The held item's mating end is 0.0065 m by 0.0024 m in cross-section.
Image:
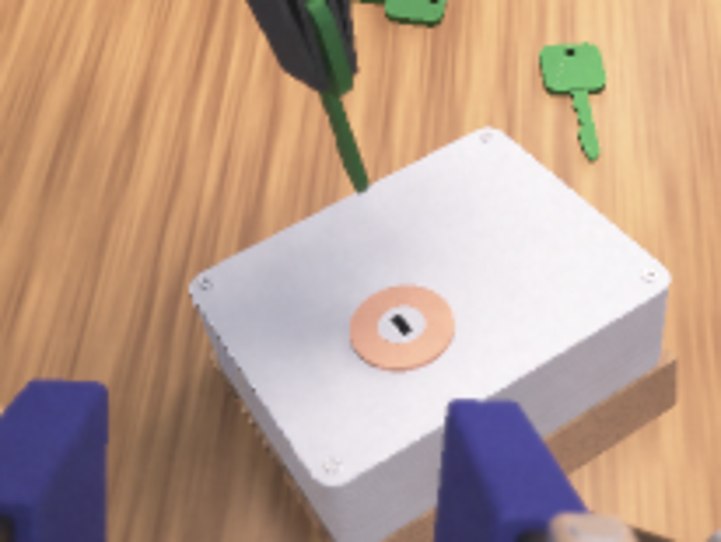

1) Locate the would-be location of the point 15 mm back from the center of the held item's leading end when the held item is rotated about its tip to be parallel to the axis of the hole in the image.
[351, 140]
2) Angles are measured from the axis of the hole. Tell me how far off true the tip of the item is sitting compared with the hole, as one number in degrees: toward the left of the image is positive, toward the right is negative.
-6°
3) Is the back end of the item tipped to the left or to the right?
left
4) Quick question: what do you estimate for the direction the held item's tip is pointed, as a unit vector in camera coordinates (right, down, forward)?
[0.23, 0.65, 0.72]
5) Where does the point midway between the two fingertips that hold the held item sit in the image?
[319, 72]
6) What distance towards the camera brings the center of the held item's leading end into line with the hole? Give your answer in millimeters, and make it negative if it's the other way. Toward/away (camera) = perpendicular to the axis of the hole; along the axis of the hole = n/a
7
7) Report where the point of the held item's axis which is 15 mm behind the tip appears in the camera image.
[344, 140]
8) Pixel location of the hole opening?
[401, 324]
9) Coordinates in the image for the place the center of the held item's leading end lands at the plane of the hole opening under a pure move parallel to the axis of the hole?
[386, 308]
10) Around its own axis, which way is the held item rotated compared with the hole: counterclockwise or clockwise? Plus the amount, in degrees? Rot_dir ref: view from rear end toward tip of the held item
Unclear from this view: somewhere between 28° clockwise and 15° counterclockwise. I'd look again from closer, or from another side.
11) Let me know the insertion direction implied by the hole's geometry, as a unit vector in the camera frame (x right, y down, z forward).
[0.13, 0.65, 0.75]
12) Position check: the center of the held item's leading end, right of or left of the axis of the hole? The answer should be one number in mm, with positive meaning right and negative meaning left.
-3
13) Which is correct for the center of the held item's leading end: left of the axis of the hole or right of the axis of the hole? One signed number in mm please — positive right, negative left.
-3
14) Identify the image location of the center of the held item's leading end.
[361, 190]
